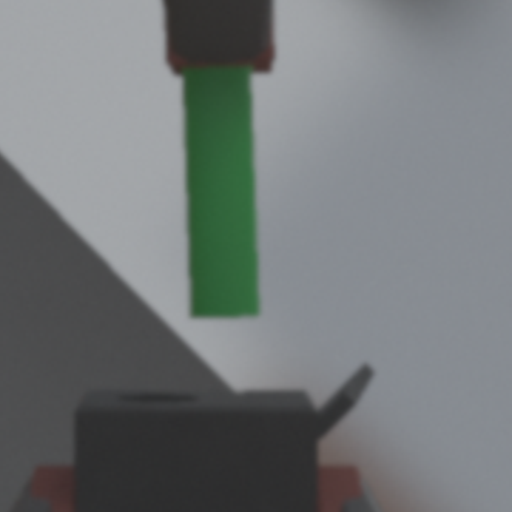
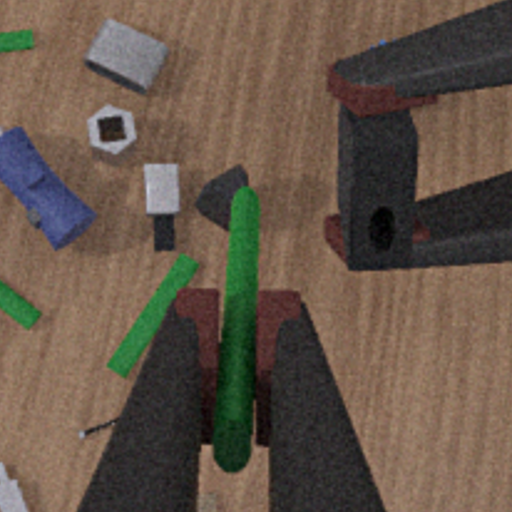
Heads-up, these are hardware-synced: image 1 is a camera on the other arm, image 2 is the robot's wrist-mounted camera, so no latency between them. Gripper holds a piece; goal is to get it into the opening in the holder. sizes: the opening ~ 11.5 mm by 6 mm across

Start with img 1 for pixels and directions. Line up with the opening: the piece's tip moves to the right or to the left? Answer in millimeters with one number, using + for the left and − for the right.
9.9
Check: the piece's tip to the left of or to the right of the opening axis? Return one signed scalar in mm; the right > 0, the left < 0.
9.9
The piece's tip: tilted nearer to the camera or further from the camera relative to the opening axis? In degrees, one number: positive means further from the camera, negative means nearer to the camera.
-1.2
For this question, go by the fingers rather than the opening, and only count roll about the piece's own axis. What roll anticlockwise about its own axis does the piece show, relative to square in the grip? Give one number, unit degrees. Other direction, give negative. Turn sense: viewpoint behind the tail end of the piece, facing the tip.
0.0
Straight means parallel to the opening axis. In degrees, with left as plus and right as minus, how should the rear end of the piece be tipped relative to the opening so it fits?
-1.9°
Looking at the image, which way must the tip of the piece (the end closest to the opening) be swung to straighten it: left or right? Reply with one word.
left
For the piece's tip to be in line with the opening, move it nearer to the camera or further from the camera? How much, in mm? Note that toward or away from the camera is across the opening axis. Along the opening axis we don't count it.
Nearer, 28.7 mm
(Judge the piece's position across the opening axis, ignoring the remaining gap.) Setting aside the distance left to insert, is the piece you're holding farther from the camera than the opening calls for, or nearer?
Farther
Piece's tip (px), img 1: (225, 316)
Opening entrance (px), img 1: (157, 398)
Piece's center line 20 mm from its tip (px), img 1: (220, 191)
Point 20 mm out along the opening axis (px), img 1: (157, 251)
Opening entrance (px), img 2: (382, 230)
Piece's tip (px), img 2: (246, 210)
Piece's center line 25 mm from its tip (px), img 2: (241, 282)
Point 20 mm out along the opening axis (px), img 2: (393, 281)
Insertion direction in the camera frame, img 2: [0.01, -0.32, 0.95]
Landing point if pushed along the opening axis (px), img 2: (246, 191)
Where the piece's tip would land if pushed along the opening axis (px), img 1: (224, 366)
